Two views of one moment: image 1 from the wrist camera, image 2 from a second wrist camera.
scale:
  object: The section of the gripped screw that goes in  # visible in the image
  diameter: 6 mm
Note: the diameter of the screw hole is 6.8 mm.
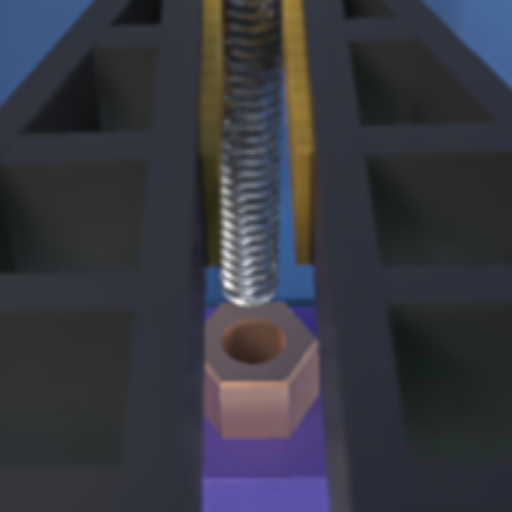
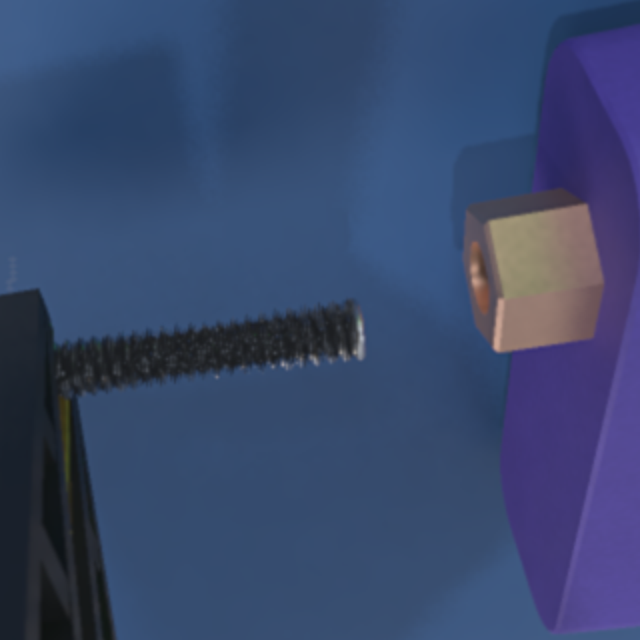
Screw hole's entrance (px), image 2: (479, 278)
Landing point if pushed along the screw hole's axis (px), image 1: (251, 365)
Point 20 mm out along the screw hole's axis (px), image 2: (259, 314)
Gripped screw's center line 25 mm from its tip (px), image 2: (92, 365)
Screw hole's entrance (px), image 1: (253, 340)
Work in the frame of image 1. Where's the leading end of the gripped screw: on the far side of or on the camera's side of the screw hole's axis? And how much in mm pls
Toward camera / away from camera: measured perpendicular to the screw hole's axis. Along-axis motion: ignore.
Camera's side, 4 mm
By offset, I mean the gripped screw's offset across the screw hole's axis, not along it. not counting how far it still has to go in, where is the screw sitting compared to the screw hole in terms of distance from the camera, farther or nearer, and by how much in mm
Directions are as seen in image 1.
nearer, 4 mm
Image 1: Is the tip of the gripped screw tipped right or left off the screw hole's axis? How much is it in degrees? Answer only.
Left, 1.5°
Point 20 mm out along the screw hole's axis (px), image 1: (248, 197)
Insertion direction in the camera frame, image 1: [0.06, 0.80, 0.59]
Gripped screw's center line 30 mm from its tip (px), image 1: (249, 35)
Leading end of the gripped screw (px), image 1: (249, 287)
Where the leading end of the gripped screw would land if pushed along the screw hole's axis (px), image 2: (489, 307)
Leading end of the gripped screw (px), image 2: (360, 328)
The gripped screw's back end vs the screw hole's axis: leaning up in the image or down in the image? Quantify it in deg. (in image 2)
Up, 1.0°
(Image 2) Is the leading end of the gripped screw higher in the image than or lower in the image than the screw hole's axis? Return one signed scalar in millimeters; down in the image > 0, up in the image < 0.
3
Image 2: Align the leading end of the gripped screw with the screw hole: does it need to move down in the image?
No
